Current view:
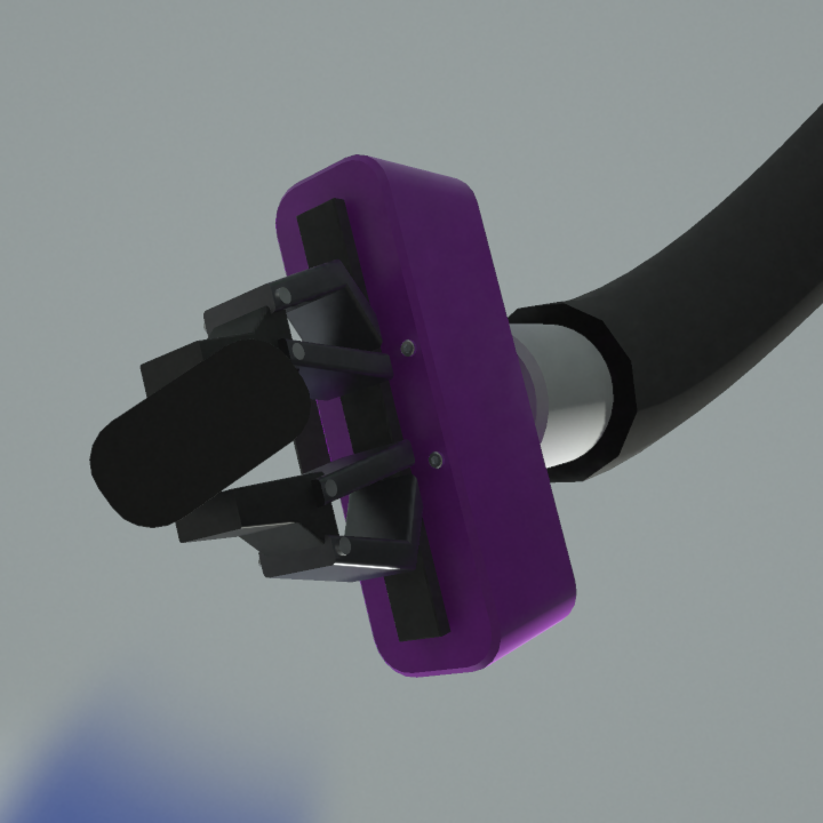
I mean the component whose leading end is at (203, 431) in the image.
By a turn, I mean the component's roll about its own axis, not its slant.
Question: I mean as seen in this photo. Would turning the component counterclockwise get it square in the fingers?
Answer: no
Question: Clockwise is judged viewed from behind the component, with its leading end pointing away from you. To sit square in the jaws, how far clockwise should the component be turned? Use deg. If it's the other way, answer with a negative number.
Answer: -22.0
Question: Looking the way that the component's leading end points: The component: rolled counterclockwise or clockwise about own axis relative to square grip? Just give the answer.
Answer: clockwise
